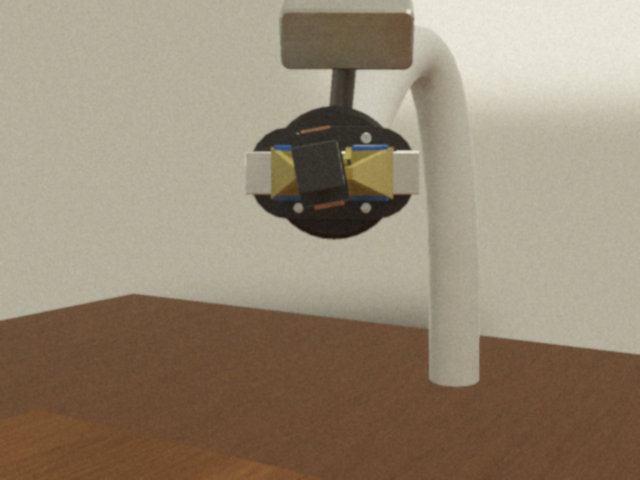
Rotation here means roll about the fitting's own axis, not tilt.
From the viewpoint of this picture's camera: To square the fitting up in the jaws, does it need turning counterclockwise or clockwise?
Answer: Clockwise
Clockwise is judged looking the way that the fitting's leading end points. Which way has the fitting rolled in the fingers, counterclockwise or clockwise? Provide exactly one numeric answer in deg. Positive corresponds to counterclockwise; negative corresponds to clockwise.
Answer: -10.2
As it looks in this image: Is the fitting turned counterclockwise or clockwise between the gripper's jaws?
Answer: Counterclockwise
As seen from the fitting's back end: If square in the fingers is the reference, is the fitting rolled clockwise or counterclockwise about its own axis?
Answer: Clockwise
